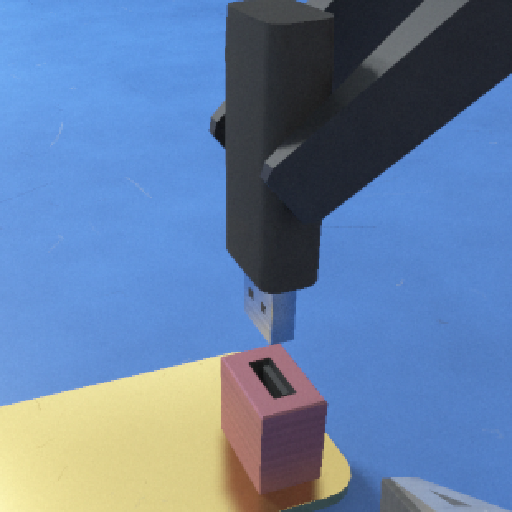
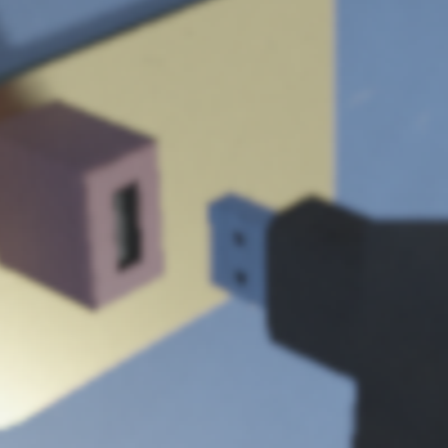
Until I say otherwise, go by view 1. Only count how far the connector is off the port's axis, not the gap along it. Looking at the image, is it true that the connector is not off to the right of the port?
Yes

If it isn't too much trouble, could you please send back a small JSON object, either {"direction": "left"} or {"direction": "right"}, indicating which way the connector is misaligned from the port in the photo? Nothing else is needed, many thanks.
{"direction": "left"}

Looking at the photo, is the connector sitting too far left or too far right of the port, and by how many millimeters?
Too far left, 1 mm

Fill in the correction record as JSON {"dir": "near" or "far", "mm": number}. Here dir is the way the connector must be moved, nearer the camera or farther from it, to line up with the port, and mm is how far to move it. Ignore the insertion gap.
{"dir": "far", "mm": 3}

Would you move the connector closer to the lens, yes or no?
No

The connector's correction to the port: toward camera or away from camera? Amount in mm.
Away from camera, 3 mm.
